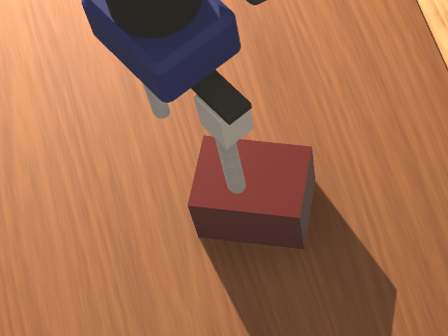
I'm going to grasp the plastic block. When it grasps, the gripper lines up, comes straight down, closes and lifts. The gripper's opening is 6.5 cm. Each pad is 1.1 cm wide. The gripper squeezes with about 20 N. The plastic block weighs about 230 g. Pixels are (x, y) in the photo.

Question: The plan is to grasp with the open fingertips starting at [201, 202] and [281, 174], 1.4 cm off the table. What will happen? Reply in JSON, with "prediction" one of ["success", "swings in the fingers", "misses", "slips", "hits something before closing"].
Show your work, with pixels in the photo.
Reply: Way in: a finger hits the plastic block at [284, 150].
Answer: {"prediction": "hits something before closing"}
